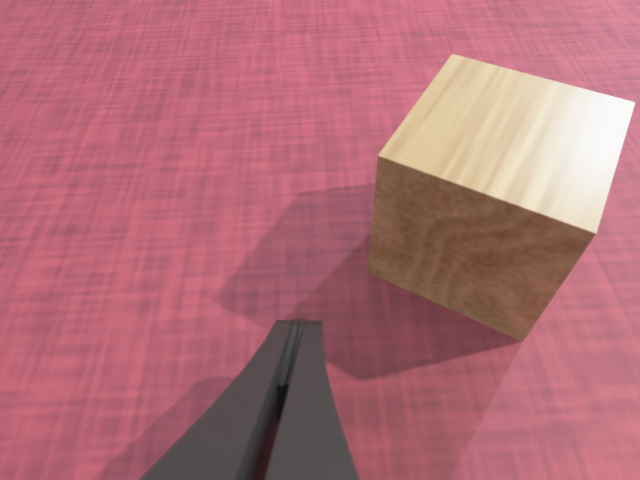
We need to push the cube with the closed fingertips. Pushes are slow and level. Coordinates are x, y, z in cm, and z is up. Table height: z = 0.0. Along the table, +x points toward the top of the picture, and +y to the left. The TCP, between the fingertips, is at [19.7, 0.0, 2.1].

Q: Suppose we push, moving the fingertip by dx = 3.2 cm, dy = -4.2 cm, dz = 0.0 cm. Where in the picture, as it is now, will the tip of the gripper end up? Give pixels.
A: [441, 236]

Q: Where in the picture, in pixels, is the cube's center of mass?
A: [487, 196]

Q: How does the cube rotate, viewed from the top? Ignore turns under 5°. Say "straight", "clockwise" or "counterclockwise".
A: straight

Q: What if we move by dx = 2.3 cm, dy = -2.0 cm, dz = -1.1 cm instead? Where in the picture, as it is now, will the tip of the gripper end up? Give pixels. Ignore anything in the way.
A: [368, 281]

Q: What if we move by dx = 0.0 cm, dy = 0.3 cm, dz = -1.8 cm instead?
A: [292, 362]

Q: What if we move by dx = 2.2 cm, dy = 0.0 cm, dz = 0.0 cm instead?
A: [302, 266]

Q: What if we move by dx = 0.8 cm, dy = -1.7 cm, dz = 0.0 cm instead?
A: [363, 307]
